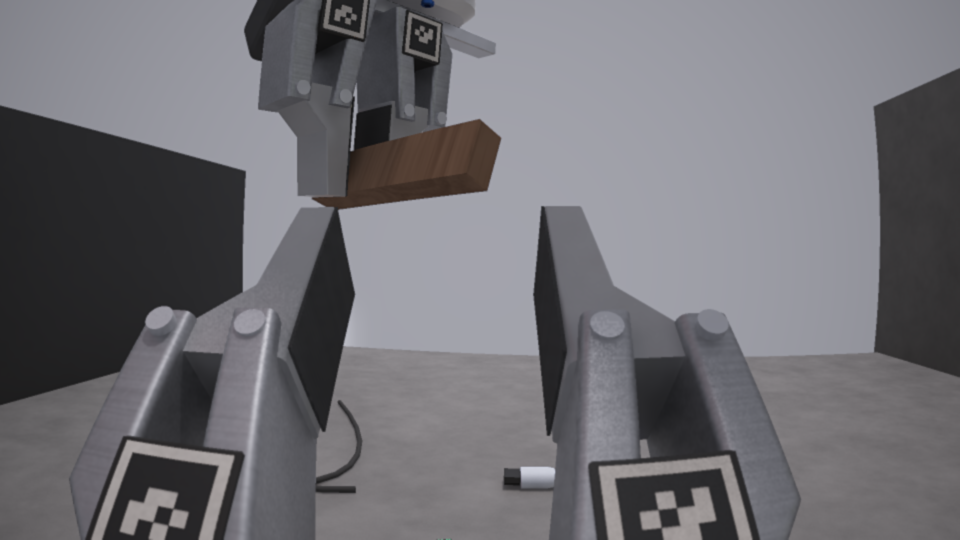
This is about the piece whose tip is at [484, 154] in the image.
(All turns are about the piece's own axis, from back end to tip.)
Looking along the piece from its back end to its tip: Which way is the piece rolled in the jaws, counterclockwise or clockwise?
Counterclockwise
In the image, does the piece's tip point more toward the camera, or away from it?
Toward
